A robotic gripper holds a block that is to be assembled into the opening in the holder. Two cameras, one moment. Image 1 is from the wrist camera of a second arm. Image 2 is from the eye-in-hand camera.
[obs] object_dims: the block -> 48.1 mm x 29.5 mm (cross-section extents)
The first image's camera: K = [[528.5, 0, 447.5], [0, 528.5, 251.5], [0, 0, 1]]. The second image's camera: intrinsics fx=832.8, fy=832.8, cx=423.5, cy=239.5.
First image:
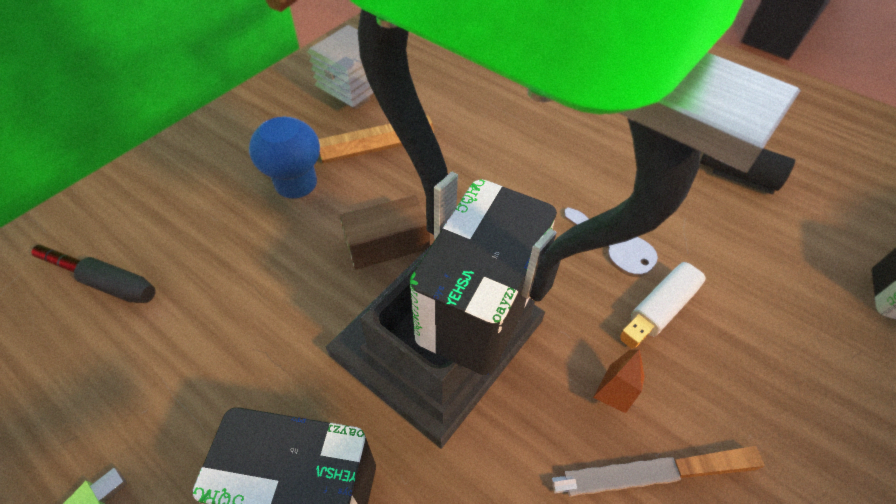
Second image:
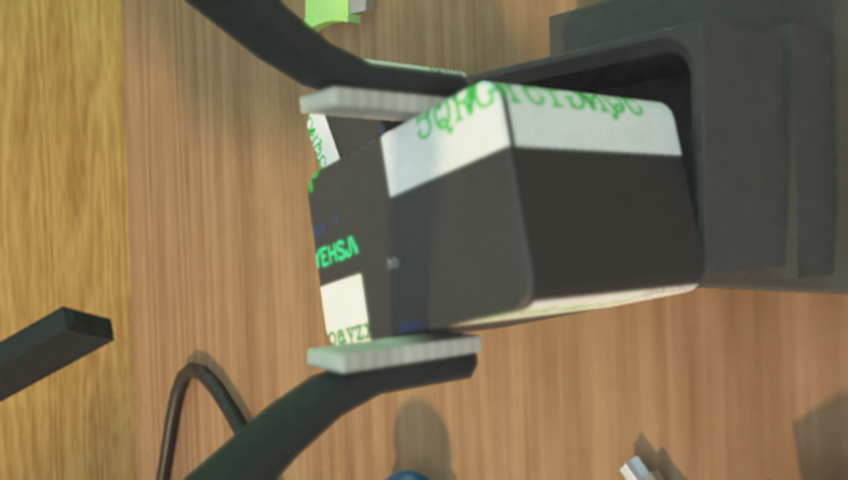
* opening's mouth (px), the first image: (450, 293)
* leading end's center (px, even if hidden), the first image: (479, 304)
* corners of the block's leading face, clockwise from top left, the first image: (471, 243), (541, 271), (489, 377), (412, 341)
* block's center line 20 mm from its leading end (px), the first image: (483, 273)
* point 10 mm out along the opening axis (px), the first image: (451, 278)
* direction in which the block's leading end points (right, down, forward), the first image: [-0.01, 0.59, 0.81]
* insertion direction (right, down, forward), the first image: [-0.01, 0.59, 0.81]
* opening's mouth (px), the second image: (561, 161)
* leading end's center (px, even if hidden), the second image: (571, 225)
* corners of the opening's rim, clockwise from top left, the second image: (465, 92), (682, 45), (687, 250), (469, 249)
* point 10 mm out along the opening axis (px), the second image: (520, 159)
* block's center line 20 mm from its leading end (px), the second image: (484, 228)
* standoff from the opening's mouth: 0.8 mm
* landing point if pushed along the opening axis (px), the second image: (574, 225)
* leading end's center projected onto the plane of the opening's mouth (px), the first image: (479, 306)
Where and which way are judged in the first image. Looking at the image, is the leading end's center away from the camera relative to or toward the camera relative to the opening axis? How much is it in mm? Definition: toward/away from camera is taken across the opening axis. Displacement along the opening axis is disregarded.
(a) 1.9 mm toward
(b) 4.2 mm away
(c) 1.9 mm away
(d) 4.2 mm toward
d
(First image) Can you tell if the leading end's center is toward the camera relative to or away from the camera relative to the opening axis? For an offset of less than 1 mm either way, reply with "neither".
toward
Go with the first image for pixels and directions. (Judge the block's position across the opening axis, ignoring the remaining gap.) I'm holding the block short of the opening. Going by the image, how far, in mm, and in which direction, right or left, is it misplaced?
10.7 mm, right
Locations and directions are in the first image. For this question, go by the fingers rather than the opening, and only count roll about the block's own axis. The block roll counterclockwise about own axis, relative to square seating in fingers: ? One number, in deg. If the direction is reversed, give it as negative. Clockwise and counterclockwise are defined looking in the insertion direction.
+12
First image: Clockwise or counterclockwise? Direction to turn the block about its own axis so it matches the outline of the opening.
clockwise
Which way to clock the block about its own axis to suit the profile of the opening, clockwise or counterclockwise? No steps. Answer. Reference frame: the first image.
clockwise
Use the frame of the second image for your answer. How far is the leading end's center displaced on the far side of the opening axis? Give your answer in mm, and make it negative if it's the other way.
-3.1
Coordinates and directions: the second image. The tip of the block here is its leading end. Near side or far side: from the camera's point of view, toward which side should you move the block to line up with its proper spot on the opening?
Far side
